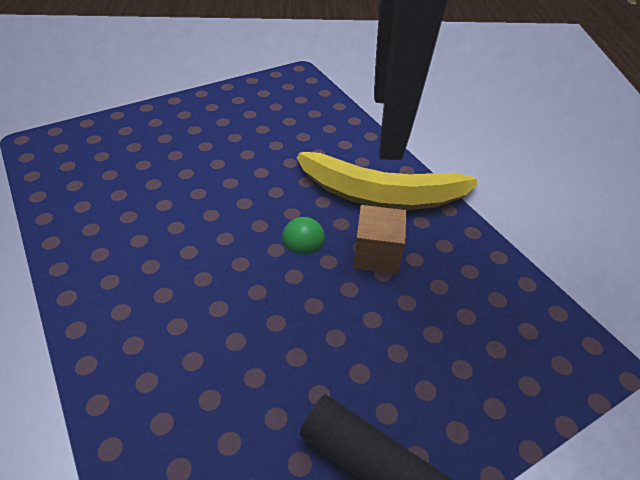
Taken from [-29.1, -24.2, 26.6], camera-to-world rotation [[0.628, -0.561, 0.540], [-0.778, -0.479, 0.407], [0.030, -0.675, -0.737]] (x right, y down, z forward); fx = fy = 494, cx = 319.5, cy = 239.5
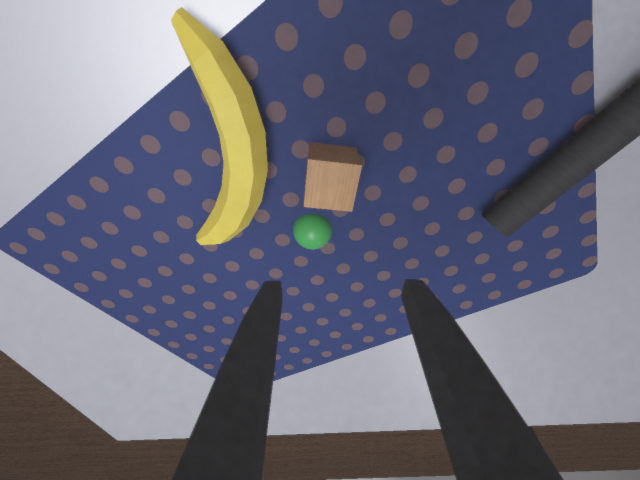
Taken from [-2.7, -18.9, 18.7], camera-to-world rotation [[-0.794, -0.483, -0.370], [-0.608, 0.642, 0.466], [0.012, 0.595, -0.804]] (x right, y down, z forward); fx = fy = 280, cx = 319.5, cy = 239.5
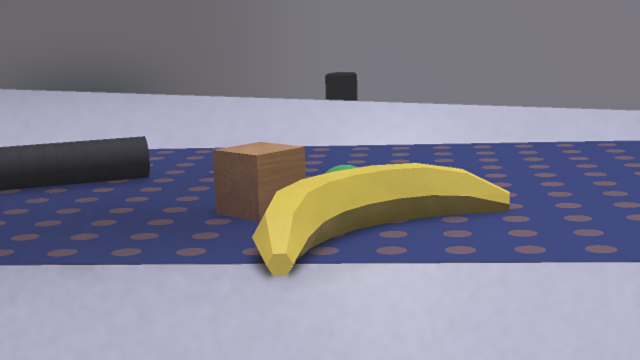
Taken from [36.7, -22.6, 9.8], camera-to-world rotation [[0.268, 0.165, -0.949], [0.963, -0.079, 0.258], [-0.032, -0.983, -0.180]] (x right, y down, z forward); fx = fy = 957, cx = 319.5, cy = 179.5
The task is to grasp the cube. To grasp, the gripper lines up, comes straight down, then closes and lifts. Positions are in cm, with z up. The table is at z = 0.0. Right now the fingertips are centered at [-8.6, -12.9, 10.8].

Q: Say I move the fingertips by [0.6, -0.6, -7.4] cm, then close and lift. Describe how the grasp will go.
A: The fingers miss it, and close on air.

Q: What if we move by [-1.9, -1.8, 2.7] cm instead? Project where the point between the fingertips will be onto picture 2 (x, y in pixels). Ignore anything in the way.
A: [429, 341]

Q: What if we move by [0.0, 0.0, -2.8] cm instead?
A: [338, 245]
